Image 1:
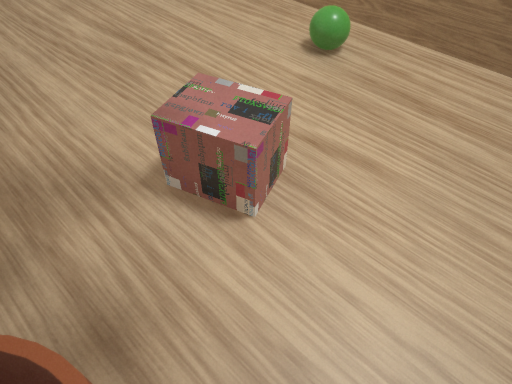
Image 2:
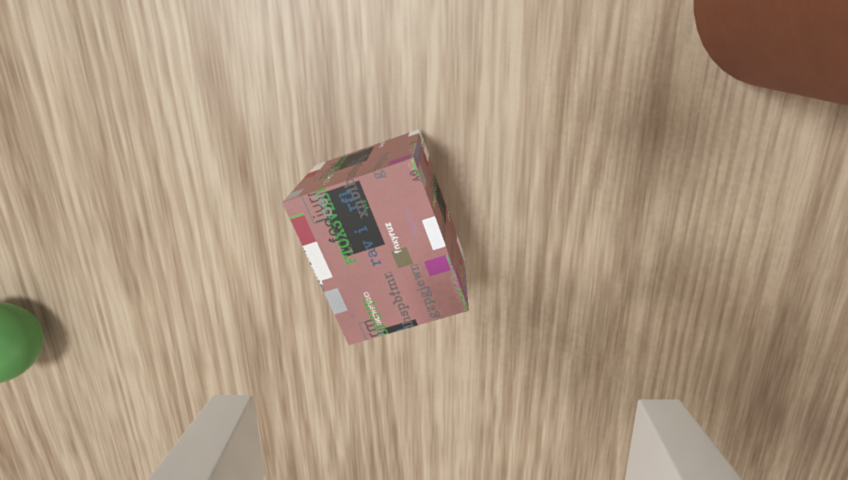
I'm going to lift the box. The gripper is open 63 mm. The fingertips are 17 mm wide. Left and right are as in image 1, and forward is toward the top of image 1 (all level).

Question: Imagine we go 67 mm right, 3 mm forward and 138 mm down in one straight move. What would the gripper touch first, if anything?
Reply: Nothing
